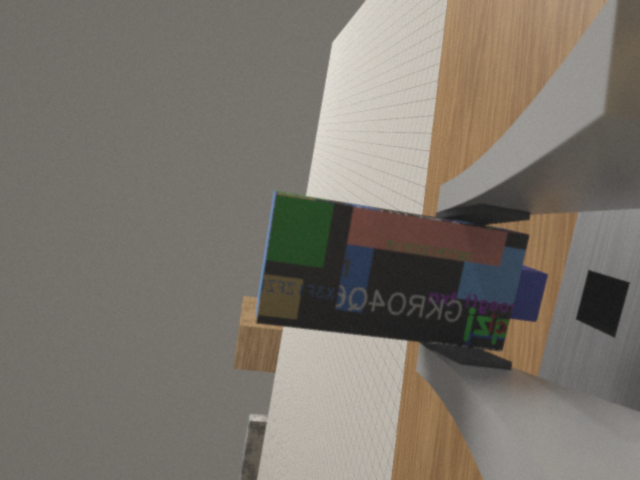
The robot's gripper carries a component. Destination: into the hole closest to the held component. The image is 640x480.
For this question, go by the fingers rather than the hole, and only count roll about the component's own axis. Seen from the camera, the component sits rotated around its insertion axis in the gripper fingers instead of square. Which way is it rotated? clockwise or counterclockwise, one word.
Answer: clockwise
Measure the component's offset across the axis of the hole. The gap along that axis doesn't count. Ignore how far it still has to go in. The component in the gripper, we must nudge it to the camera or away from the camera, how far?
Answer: To the camera, 3.0 mm.
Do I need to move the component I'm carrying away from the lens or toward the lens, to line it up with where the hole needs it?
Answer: I need to move it toward the lens.
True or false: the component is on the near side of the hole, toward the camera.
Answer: False
